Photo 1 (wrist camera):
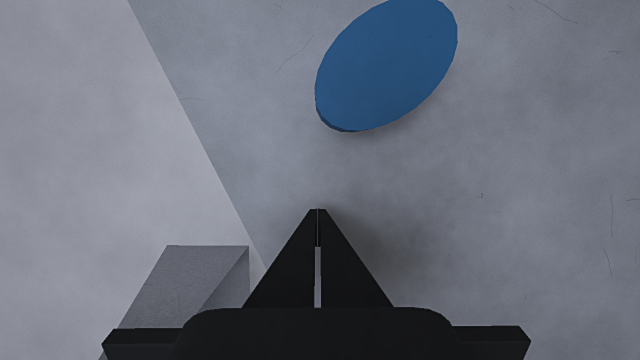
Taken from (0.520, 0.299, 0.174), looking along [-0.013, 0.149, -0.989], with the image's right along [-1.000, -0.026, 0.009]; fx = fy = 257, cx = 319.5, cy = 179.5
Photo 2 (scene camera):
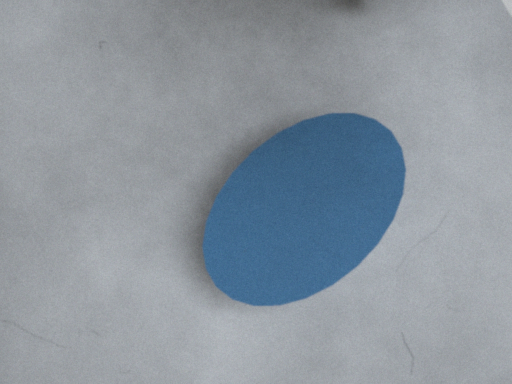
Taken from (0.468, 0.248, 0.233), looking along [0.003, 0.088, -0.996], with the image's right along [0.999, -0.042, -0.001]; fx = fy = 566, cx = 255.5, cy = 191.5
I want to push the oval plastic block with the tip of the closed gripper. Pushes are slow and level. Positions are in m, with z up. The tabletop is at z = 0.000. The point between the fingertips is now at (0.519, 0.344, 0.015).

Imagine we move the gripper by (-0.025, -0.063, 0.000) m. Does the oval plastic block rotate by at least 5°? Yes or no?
No

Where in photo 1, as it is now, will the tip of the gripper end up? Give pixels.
(361, 112)

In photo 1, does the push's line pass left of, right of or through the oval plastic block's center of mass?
Through it
